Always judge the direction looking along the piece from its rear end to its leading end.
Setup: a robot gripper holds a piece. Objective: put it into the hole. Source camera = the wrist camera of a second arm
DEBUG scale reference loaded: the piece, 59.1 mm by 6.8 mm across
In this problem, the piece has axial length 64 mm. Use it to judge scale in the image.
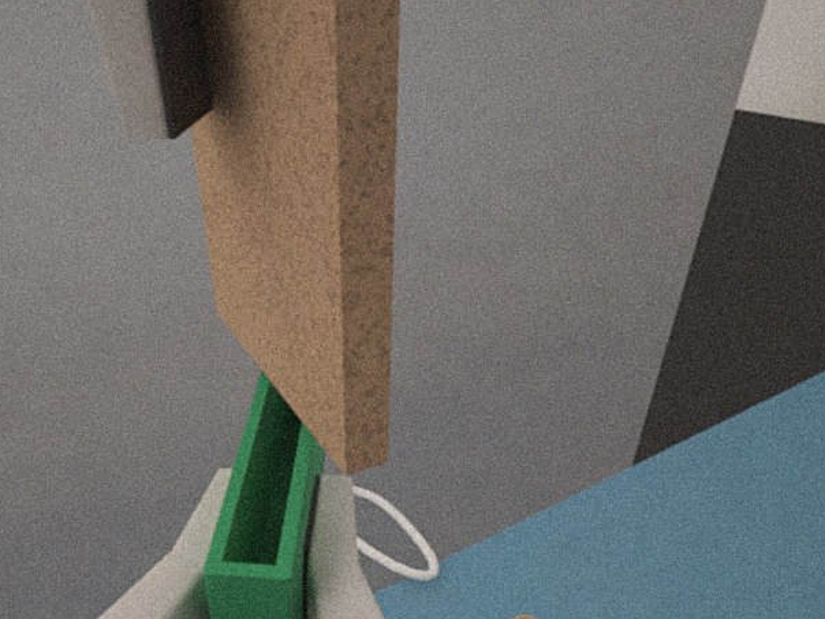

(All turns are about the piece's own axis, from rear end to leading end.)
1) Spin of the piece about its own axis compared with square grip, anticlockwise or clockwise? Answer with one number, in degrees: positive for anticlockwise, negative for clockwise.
30

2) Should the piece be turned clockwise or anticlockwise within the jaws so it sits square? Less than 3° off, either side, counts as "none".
clockwise

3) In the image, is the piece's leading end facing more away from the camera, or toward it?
away
